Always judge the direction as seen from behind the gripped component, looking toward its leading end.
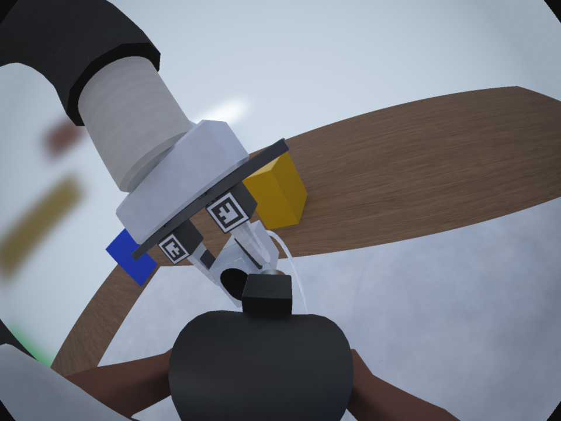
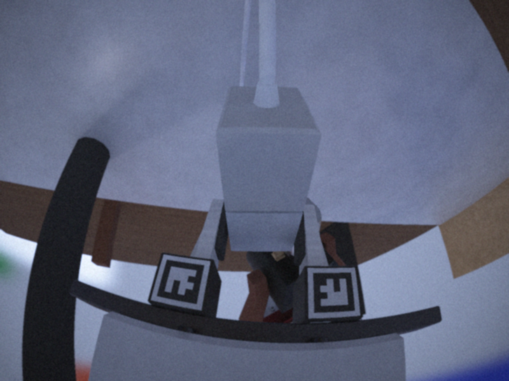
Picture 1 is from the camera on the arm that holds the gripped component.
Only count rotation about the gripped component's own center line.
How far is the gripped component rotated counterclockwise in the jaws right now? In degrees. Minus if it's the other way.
0
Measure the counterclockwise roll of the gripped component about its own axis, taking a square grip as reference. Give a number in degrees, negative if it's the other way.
0
